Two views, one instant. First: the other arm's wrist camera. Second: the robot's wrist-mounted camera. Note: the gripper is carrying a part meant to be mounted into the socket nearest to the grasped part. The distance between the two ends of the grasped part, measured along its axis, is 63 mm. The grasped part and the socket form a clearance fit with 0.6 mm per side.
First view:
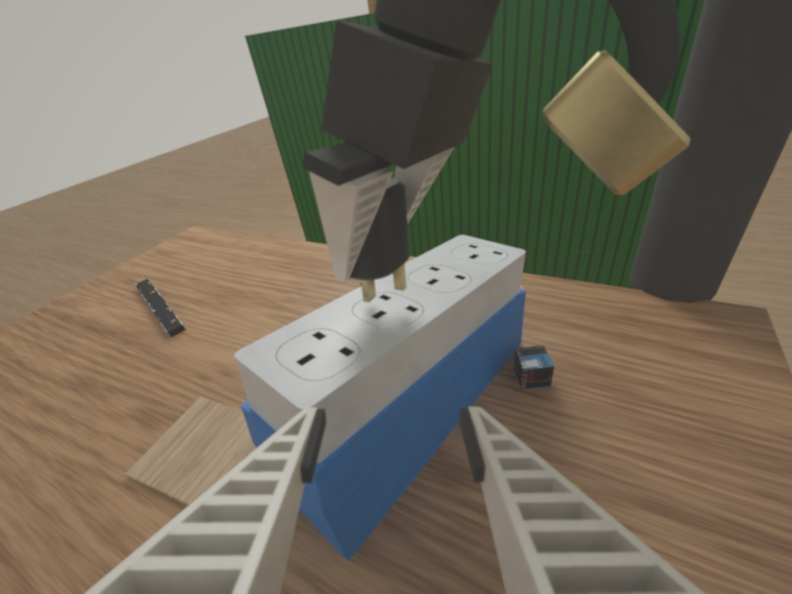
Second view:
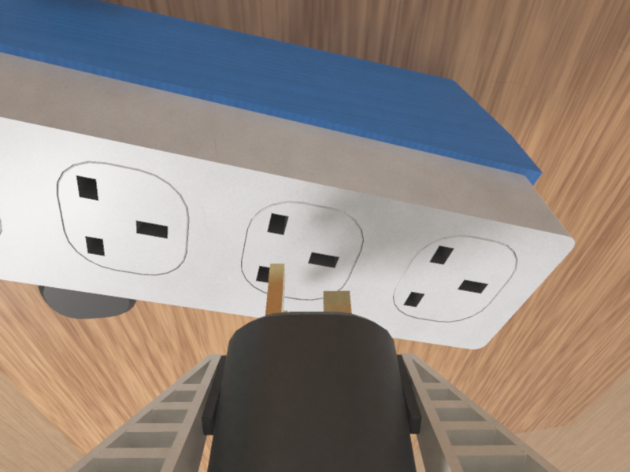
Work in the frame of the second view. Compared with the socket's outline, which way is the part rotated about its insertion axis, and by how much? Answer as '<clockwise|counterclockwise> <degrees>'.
counterclockwise 14.1
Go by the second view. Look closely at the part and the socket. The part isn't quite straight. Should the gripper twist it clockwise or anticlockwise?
clockwise
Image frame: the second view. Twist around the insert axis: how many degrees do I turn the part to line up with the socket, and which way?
14.1°, clockwise
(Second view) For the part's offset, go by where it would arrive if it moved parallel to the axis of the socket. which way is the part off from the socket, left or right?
right
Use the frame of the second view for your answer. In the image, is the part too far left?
No
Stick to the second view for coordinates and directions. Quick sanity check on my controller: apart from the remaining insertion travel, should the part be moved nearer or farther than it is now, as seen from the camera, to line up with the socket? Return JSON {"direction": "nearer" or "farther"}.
{"direction": "nearer"}
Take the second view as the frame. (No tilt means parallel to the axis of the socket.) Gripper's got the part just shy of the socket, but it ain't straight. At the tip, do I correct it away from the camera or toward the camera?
Away
